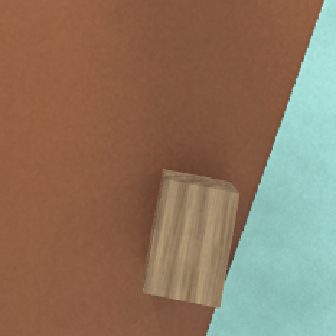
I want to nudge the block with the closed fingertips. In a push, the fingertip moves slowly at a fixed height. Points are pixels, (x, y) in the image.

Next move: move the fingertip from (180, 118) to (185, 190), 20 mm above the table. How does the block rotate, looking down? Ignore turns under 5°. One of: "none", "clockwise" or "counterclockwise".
none
